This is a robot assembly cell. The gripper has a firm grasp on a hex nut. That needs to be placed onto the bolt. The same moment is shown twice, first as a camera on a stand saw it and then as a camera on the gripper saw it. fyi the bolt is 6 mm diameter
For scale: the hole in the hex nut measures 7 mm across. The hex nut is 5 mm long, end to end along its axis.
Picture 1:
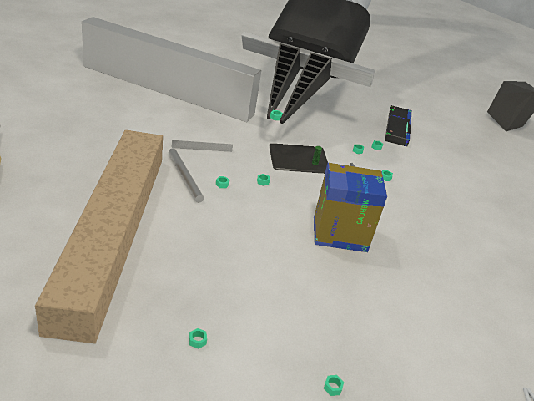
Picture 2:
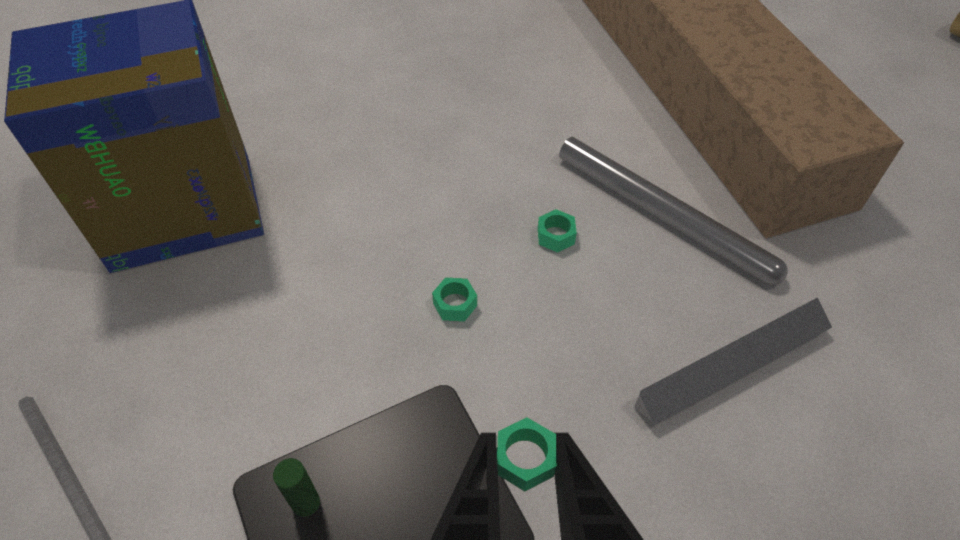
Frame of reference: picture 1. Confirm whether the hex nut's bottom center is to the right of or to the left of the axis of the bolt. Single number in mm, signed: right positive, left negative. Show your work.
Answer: Bottom at [276, 118], bolt at [318, 147]
Gap along the axis ≈ 12.7 mm
Pushed straight on, it lands at [273, 130]
Its miss has a component of 47.5 px left
Scale that way ≈ 1.14 px/mm
Offset = 47.5 / 1.14 = 41.7 mm
So: -41.7

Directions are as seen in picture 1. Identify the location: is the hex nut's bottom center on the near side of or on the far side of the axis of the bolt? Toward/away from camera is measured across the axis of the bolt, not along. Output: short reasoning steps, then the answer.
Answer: Picture 1: bottom at [276, 118], bolt at [318, 147]
Picture 2: bottom at [525, 460], bolt at [288, 472]
Let g be the gap along the axis, d the offset away from picture 1's camera, and s the offset to the right in picture 1
s ≈ -41.6 mm
In picture 1 it looks 16.2 mm out along the axis: 0.87 g + 0.5 d + 0.03 s = 16.2
In picture 2 it looks -19.5 mm out along the axis: 0.43 g - 0.84 d + 0.35 s = -19.5
Solving: g = 12.9 mm, d = 12.5 mm
So: Far side

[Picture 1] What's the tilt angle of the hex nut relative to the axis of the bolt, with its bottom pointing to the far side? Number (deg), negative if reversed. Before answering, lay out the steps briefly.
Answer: If it were straight, the hex nut would be seen about 62° from end-on
It's seen about 62° from end-on
Its back end leans 62 - 62 = 0°
So: 0
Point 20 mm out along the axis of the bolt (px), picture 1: [323, 127]
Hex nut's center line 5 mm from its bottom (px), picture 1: [277, 113]
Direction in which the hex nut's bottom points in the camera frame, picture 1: [-0.15, 0.80, 0.58]
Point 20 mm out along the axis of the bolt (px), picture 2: [262, 427]
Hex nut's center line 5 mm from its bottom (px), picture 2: [526, 448]
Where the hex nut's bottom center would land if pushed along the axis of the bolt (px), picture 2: [521, 486]
